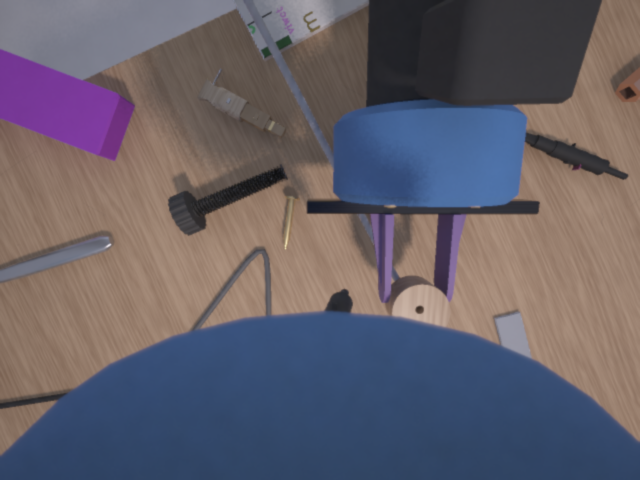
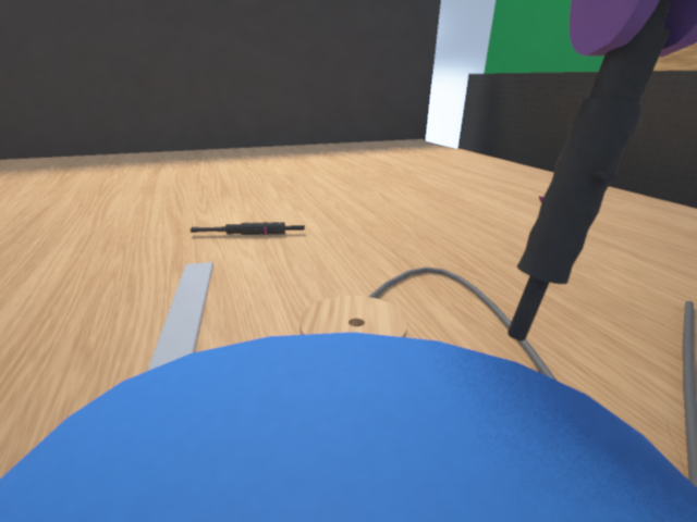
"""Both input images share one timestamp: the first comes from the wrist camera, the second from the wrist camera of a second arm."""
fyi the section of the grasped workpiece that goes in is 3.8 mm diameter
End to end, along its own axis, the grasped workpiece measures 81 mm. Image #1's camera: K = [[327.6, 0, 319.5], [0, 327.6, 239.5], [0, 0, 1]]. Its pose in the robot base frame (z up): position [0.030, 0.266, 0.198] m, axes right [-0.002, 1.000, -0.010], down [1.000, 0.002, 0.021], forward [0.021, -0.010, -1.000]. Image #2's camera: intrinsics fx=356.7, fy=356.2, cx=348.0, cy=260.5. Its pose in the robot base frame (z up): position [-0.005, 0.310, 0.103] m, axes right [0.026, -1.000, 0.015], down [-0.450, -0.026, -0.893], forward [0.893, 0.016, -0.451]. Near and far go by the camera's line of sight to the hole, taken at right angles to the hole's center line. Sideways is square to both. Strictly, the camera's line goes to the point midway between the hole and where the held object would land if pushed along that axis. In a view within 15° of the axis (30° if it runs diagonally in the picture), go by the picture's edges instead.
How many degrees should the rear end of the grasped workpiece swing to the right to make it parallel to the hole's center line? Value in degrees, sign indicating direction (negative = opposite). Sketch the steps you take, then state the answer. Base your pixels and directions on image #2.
Tip at (515,336)
50 mm back along its center line: (621,79)
If it were straight, that would be at (570,74)
The difference has a component of 56.7 px to the right
At about 6.9 px/mm, that's 56.7 / 6.9 = 8.2 mm
Its rear end leans asin(8.2 / 50) = 9° that way, so its tip points to the left
Final answer: -9
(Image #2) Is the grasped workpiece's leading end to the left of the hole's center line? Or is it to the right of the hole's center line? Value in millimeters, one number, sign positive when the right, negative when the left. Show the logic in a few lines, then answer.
Tip at (515,336), hole at (356,322)
Gap along the axis ≈ 2.5 mm
Pushed straight in, it lands at (513,346)
Its miss has a component of 158.7 px to the right
Scale that way ≈ 4.53 px/mm
Offset = 158.7 / 4.53 = 35.0 mm
Final answer: 35.0
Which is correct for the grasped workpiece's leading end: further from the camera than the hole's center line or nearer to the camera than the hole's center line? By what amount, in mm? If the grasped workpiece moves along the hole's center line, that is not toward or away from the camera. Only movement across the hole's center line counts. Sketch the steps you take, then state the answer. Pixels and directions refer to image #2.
Image #2: tip at (515,336), hole at (356,322)
Image #1: tip at (344,292), hole at (419,309)
Let g be the gap along the axis, d the offset away from image #2's camera, and s the offset to the right in image #2
s ≈ 35.0 mm
In image #2 it looks -2.0 mm out along the axis: 0.86 g + 0.49 d - 0.12 s = -2.0
In image #1 it looks -19.9 mm across the axis (right is positive): -0.82 d - 0.57 s = -19.9
Solving: g = 2.6 mm, d = -0.1 mm
Final answer: nearer, 0.1 mm
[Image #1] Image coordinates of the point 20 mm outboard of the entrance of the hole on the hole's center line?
(434,327)
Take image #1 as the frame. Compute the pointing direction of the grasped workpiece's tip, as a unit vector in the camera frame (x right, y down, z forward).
[0.18, -0.13, 0.98]
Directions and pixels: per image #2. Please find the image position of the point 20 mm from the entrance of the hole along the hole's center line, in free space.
(358,242)
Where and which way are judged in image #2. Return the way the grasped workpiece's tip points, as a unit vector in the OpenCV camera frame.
[-0.18, 0.92, 0.35]
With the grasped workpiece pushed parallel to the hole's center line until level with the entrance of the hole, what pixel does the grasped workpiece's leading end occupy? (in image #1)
(344,290)
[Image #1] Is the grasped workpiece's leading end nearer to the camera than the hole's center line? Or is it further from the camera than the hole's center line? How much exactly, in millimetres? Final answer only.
nearer, 24.6 mm
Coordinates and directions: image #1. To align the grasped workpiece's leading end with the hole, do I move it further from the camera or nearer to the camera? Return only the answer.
further
